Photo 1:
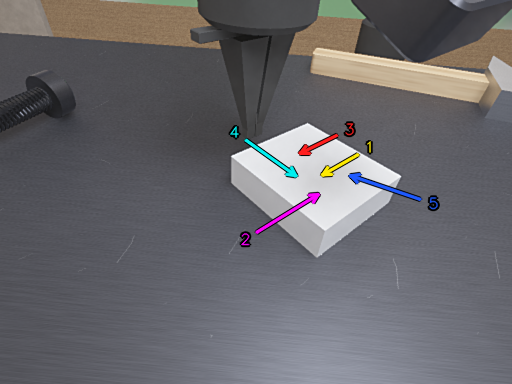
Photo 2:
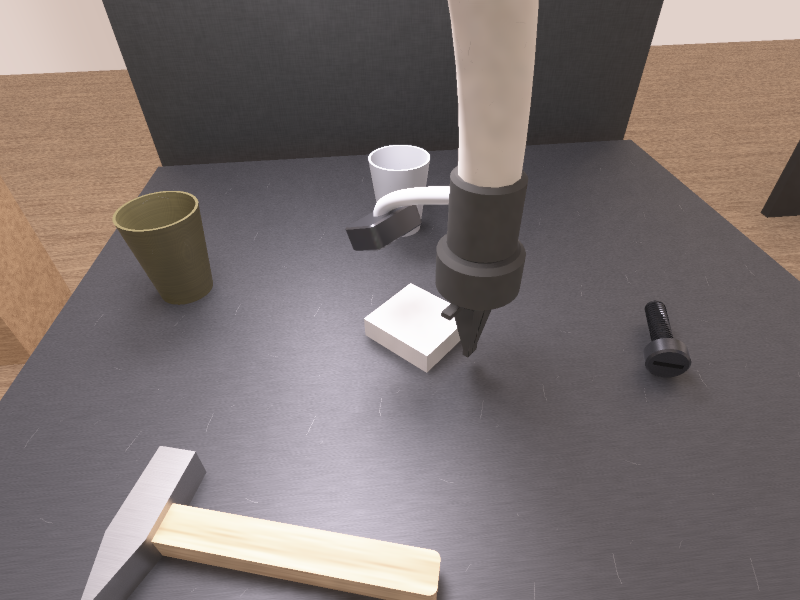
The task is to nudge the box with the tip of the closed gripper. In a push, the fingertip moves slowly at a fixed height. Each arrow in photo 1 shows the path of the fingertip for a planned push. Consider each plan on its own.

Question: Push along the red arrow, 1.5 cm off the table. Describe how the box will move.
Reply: It slides, and turns counterclockwise by about 20° (seen from above).

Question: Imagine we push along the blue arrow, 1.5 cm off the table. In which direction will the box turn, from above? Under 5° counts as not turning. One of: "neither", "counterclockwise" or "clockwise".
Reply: counterclockwise

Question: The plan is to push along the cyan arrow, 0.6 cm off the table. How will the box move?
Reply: It slides along with almost no turn.

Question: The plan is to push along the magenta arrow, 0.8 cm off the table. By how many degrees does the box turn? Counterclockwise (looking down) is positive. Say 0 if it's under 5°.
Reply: 13
